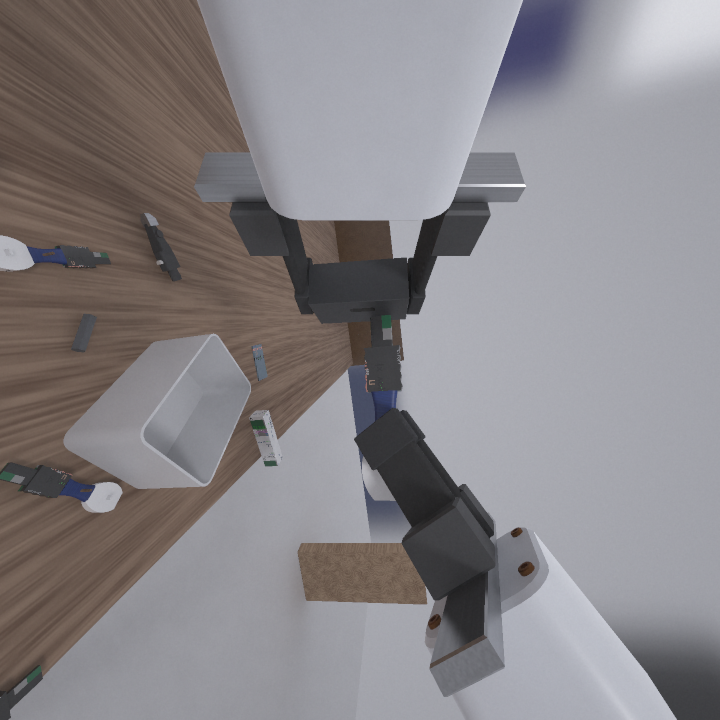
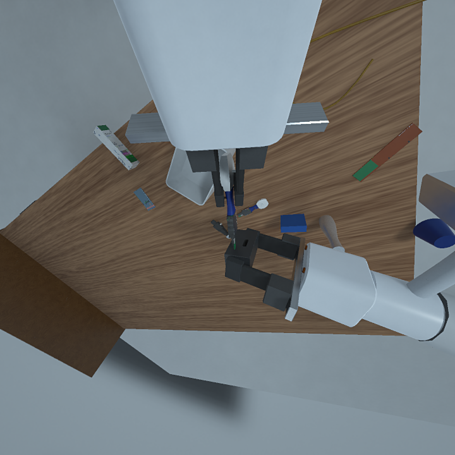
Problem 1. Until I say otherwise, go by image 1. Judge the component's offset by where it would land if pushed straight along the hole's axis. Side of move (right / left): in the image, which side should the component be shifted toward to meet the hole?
Left

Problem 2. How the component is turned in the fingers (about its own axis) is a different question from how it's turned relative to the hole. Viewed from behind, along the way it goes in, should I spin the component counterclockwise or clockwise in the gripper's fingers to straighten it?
counterclockwise

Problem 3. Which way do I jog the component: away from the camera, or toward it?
toward

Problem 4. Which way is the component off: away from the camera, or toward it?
away

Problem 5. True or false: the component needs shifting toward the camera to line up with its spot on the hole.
True
